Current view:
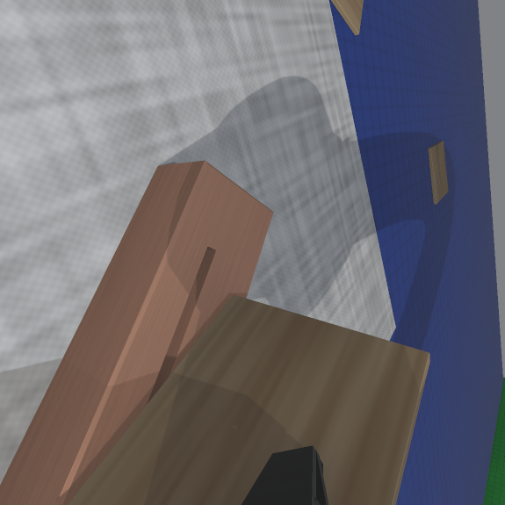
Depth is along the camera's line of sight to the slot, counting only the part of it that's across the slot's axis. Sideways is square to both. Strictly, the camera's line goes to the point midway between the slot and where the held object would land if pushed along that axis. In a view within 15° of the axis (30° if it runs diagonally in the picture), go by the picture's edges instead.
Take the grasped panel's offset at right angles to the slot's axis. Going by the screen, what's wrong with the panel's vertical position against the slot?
It's low

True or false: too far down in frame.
True

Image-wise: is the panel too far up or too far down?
Too far down

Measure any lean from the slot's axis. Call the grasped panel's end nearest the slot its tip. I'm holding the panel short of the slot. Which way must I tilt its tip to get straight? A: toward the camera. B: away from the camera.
B

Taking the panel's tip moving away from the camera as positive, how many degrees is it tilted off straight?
-7.8°

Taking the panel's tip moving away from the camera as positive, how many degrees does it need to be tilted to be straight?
7.8°

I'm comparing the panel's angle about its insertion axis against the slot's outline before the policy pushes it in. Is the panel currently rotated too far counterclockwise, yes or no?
No.

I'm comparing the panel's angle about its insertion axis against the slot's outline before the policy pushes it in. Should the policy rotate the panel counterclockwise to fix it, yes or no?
Yes.

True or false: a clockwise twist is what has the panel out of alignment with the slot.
True

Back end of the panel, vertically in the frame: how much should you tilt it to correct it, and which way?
2.1°, up

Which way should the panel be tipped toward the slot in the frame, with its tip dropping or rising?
dropping

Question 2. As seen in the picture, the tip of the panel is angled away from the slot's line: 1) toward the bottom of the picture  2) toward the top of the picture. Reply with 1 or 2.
2
